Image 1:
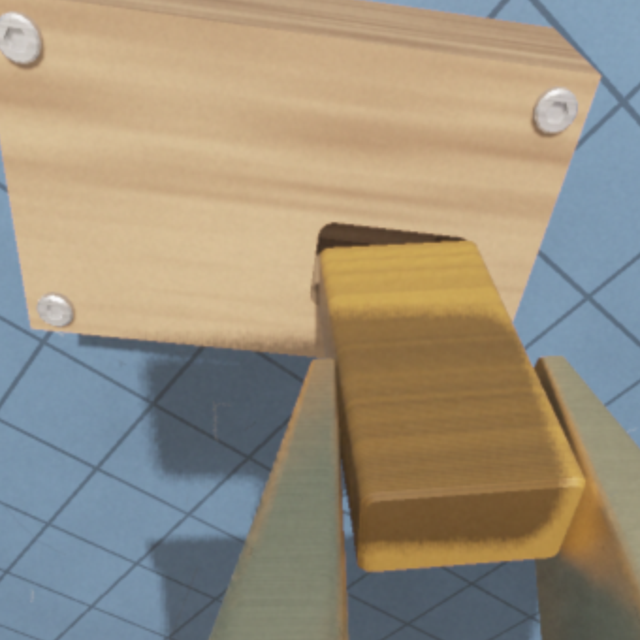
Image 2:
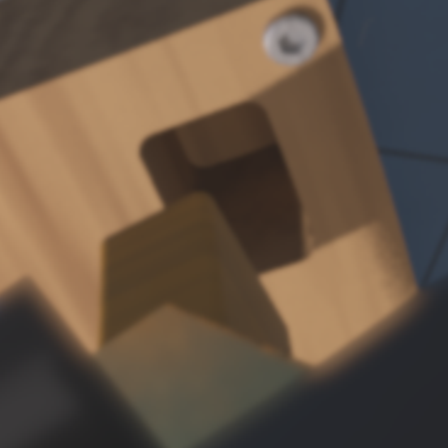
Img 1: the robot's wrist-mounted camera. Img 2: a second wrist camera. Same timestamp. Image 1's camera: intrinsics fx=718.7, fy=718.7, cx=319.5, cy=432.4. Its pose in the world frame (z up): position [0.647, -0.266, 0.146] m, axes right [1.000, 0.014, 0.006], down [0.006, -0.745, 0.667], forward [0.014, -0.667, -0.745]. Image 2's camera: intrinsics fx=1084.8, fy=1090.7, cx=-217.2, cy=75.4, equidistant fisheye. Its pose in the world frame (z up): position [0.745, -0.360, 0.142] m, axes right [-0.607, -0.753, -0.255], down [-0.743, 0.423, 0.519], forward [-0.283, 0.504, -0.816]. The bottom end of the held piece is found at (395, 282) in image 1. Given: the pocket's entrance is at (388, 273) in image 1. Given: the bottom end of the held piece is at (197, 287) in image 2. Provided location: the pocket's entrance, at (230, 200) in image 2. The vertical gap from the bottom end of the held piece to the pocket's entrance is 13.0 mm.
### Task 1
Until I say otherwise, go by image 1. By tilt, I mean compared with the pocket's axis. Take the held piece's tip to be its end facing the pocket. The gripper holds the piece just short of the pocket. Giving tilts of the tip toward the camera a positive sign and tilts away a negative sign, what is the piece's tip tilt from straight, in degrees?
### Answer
+5°
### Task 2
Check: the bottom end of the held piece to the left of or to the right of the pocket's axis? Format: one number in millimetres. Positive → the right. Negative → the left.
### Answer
+0.9
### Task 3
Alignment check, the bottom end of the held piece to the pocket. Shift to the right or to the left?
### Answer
left
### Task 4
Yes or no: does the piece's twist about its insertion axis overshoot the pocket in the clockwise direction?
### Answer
No
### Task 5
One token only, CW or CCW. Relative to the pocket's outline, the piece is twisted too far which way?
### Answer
CCW
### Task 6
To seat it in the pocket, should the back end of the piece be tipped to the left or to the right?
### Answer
left
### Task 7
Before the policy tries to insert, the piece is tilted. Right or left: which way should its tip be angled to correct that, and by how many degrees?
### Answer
Right, 4 degrees
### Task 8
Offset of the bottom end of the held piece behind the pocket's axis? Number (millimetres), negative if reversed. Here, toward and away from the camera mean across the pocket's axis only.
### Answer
-5.6
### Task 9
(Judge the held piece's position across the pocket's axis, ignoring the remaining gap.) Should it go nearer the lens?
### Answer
No
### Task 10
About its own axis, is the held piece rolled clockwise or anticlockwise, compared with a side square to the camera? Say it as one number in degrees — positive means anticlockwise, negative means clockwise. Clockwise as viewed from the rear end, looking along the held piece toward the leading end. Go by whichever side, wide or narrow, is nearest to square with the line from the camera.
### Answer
-18
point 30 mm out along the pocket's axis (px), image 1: (404, 373)
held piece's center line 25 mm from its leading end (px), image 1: (425, 384)
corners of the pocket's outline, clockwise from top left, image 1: (319, 220), (475, 238), (451, 321), (308, 305)
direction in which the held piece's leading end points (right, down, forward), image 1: [-0.09, -0.71, 0.70]
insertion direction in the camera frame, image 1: [-0.01, -0.67, 0.75]
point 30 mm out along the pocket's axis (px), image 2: (247, 372)
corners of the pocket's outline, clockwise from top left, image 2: (131, 140), (259, 94), (320, 256), (202, 293)
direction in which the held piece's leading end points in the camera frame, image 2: [0.26, -0.43, 0.87]
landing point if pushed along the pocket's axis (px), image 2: (193, 219)
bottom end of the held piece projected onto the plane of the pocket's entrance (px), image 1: (389, 244)
